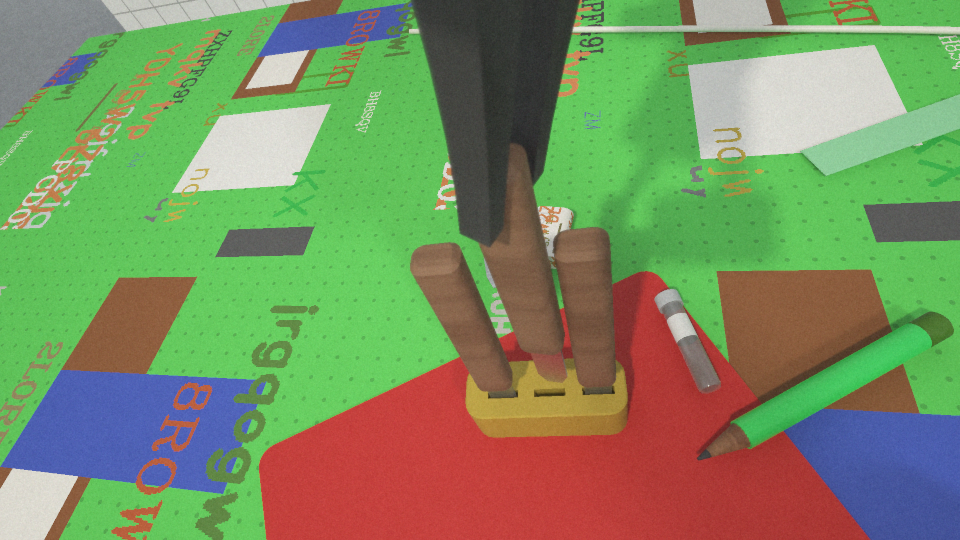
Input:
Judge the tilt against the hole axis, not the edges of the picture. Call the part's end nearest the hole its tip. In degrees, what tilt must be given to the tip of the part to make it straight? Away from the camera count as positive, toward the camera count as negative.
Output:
-3°
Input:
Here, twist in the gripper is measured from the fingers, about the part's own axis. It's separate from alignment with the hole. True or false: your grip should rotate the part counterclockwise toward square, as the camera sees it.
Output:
False
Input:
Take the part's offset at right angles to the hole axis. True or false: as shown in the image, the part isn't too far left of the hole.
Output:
True
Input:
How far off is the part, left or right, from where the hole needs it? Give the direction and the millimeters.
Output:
3 mm right
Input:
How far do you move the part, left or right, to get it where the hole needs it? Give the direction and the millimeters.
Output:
3 mm left
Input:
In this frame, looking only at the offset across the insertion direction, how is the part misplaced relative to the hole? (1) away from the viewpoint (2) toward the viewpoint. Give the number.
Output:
2
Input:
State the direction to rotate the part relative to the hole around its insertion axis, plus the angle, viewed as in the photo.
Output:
counterclockwise, 10°
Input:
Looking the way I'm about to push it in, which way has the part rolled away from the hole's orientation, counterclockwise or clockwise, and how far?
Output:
Clockwise, 10°.
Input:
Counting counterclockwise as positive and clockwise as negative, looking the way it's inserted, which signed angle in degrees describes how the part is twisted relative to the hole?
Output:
-10°
